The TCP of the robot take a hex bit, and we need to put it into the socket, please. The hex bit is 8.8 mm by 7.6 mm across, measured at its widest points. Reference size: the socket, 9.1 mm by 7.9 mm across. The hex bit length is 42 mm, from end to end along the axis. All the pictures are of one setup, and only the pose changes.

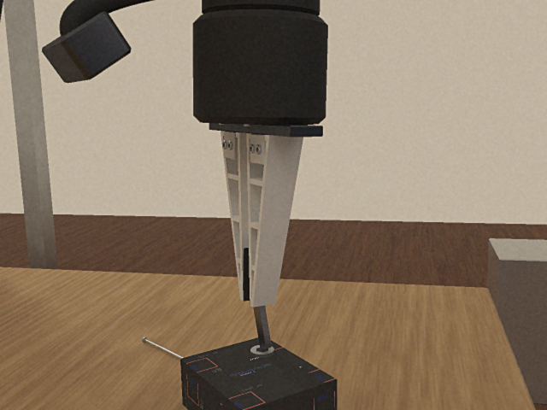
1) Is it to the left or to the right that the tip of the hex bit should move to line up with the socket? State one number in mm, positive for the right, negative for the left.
-2.4
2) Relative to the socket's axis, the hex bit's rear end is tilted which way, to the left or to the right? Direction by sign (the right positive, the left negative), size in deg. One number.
-7
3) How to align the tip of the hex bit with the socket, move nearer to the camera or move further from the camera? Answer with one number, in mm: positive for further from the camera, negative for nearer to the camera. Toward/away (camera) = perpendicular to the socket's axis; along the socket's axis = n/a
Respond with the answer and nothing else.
+0.7
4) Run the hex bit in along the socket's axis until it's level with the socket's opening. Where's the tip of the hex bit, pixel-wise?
(265, 349)
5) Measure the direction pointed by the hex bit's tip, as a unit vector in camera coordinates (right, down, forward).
[0.15, 0.97, 0.18]

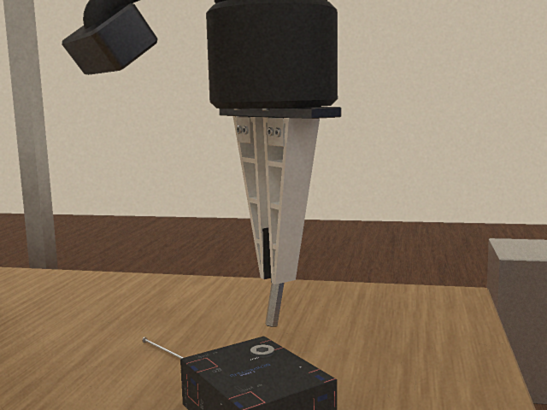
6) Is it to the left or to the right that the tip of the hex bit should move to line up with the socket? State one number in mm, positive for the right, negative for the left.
-6.2
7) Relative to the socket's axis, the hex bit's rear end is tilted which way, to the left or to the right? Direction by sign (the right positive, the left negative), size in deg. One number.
+10
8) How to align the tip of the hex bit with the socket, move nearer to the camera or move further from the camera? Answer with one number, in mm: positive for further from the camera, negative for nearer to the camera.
-11.6
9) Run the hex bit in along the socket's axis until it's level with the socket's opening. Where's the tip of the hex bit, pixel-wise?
(271, 342)
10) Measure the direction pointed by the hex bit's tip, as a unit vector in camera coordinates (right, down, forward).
[-0.15, 0.99, 0.01]

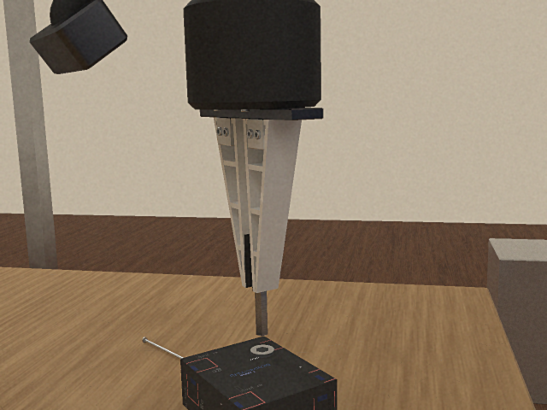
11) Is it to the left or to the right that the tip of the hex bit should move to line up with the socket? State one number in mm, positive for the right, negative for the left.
0.0
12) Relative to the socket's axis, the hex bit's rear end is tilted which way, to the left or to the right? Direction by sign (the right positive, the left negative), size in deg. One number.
0
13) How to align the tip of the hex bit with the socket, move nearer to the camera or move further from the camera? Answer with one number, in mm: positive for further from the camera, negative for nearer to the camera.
0.0
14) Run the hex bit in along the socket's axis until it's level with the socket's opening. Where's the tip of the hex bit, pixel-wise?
(262, 349)
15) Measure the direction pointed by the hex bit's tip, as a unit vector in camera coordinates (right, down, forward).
[0.02, 0.98, 0.18]

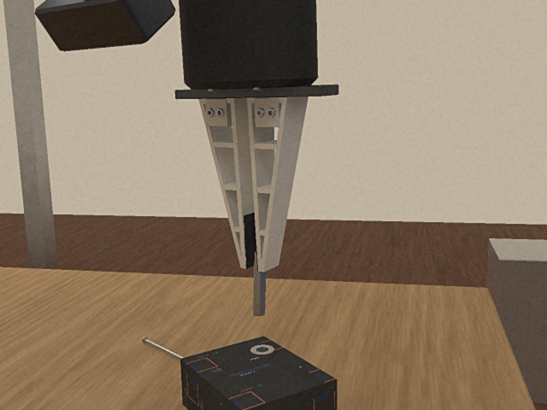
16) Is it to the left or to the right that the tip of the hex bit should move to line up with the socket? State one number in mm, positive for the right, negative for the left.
+1.6
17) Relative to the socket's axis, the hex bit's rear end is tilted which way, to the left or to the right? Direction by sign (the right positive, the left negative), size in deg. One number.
+3
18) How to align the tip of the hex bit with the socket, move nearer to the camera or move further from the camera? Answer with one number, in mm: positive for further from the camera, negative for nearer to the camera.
-2.1
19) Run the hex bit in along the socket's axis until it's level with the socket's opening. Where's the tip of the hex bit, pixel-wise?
(259, 348)
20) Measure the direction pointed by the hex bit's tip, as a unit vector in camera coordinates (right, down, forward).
[-0.03, 0.99, 0.11]
